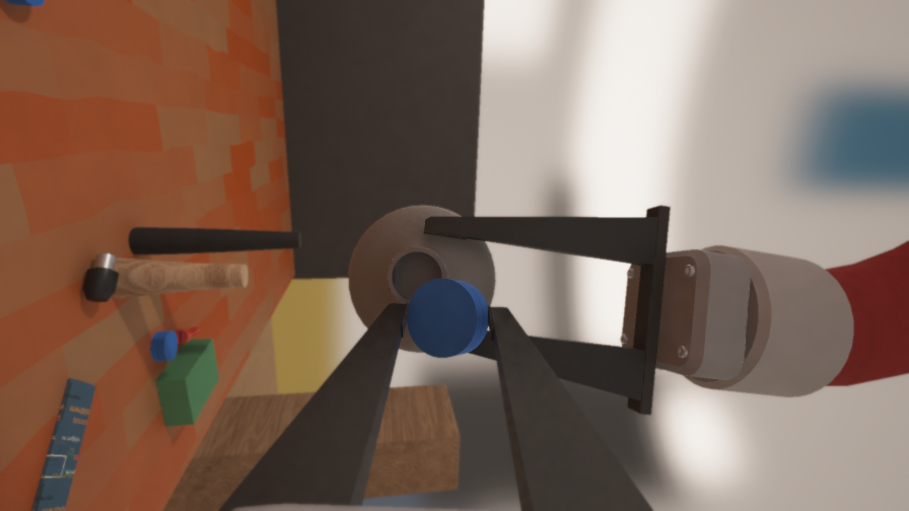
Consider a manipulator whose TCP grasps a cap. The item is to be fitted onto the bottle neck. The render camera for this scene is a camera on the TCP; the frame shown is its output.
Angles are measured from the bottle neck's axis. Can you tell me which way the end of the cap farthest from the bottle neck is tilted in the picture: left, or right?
Left
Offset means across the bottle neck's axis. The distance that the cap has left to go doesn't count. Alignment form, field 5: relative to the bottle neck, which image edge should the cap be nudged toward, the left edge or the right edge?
Left edge
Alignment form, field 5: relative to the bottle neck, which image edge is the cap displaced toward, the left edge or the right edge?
Right edge
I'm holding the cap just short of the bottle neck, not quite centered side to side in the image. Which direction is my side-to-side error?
Rightward.
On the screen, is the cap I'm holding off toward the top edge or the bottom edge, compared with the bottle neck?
bottom
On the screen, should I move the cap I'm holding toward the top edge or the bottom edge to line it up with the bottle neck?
top
